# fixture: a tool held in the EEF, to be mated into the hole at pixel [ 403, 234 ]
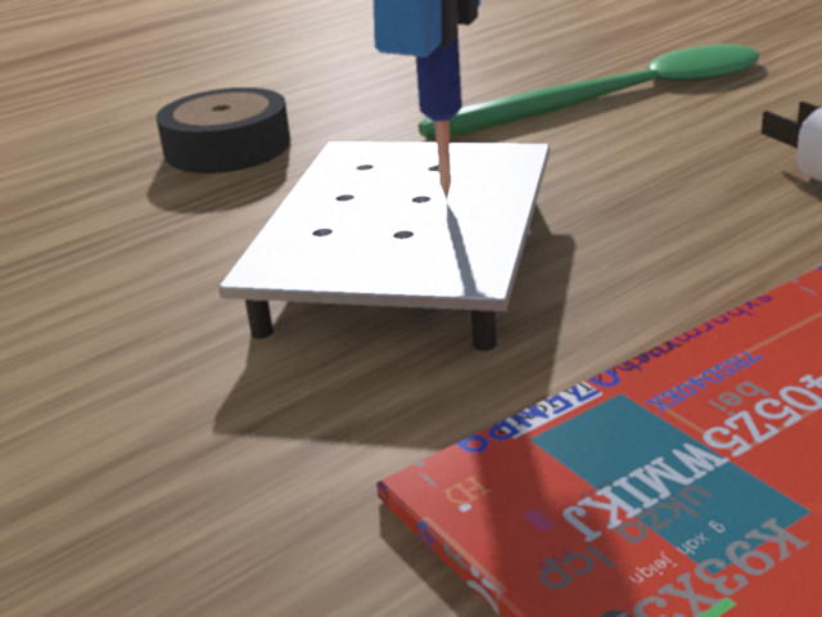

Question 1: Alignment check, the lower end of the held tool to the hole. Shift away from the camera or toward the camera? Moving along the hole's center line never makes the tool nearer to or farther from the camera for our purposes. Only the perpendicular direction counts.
toward

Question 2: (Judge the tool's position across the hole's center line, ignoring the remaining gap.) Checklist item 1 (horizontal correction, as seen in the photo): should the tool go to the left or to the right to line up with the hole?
Left

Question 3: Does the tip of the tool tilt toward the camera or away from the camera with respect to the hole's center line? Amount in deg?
0°
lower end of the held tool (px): [446, 200]
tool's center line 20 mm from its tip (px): [441, 119]
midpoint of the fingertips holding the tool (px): [430, 29]
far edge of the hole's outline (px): [403, 229]
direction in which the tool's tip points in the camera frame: [0.08, 0.86, 0.50]
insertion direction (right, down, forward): [0.08, 0.86, 0.50]
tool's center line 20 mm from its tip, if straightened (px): [441, 119]
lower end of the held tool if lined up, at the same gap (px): [403, 234]
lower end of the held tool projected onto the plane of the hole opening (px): [446, 201]
